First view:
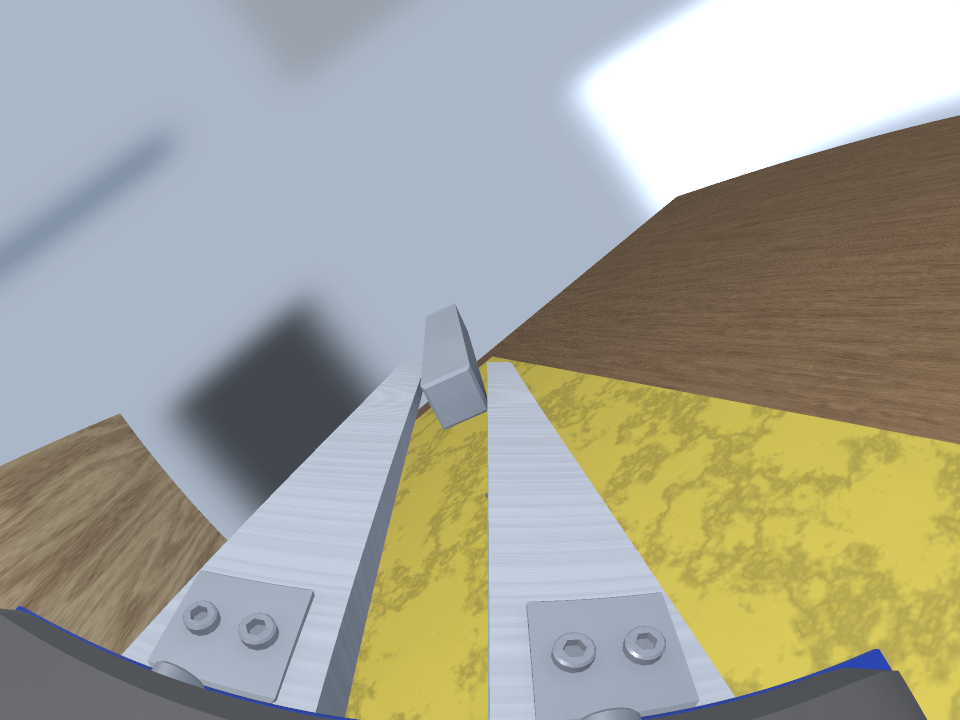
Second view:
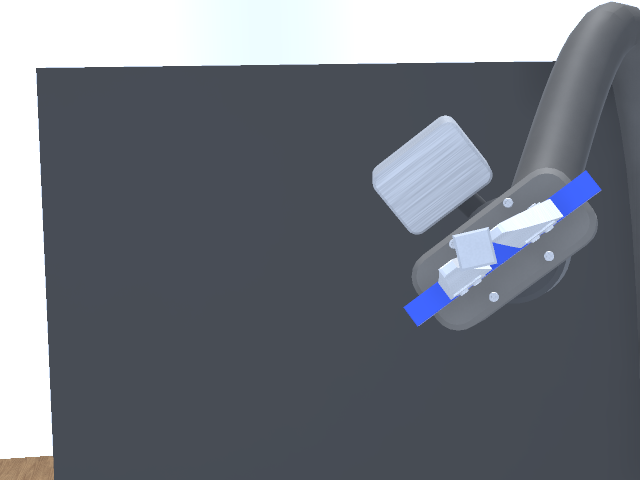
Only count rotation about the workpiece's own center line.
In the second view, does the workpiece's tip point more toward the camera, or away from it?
toward
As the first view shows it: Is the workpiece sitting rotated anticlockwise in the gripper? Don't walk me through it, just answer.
yes
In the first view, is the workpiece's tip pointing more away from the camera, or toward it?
away
